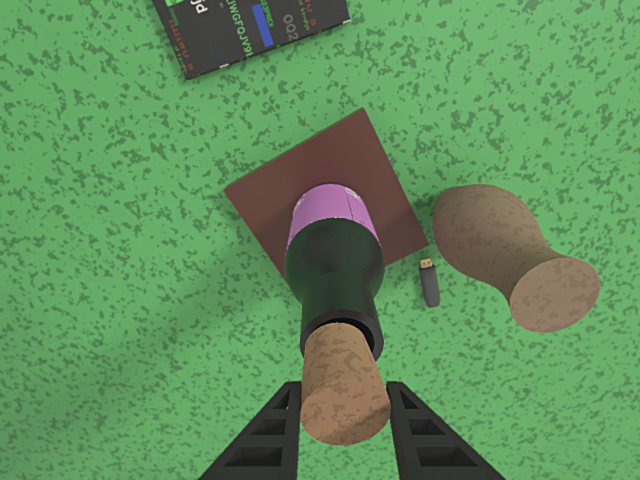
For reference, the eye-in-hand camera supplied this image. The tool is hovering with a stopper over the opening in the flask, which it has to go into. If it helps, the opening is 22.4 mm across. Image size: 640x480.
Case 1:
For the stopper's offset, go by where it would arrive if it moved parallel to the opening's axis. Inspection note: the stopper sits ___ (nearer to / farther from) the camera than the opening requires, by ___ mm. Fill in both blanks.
Nearer to, 4.9 mm

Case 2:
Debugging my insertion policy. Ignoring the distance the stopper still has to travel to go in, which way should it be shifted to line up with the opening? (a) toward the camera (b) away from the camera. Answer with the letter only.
b

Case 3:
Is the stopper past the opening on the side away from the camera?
No

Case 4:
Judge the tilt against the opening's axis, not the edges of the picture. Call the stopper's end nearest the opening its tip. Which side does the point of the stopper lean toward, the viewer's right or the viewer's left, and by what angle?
The viewer's left, 3°

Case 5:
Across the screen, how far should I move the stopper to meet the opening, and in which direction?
2.0 mm to the right
